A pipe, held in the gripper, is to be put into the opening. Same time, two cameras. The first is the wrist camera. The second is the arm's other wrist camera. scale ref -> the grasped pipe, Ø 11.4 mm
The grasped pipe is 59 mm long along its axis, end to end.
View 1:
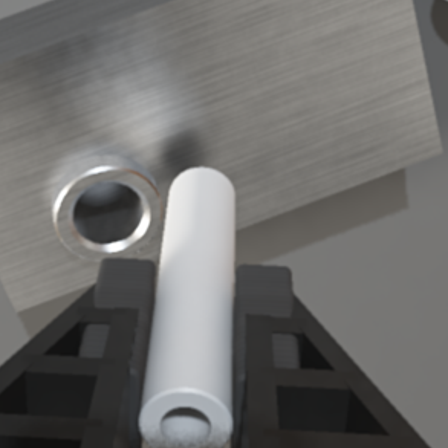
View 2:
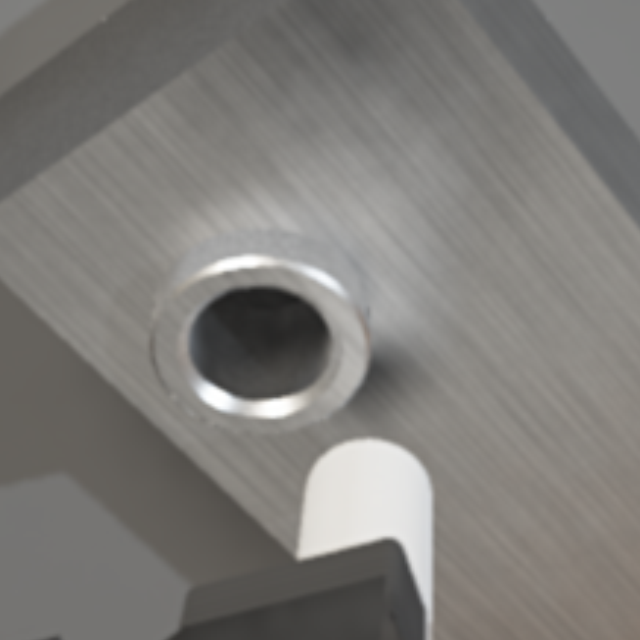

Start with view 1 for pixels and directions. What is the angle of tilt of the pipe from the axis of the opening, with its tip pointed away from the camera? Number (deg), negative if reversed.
5
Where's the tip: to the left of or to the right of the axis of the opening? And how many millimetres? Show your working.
Tip at (202, 196), opening at (109, 216)
Gap along the axis ≈ 4.0 mm
Pushed straight in, it lands at (197, 186)
Its miss has a component of 93.5 px to the right
Scale that way ≈ 5.64 px/mm
Offset = 93.5 / 5.64 = 16.6 mm
Final answer: 16.6 mm right
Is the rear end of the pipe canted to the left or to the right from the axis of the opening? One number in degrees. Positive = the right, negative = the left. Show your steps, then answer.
Tip at (202, 196)
50 mm back along its center line: (189, 377)
If it were straight, that would be at (282, 381)
The difference has a component of 86.9 px to the left
At about 7.67 px/mm, that's 86.9 / 7.67 = 11.3 mm
Its rear end leans asin(11.3 / 50) = 13° that way, so its tip points to the right
Final answer: -13
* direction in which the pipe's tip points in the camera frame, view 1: [0.06, -0.44, 0.90]
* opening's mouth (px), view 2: (260, 351)
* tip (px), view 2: (368, 496)
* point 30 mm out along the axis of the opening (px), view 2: (253, 593)
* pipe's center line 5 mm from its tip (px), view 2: (366, 523)
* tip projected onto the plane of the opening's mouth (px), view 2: (367, 467)
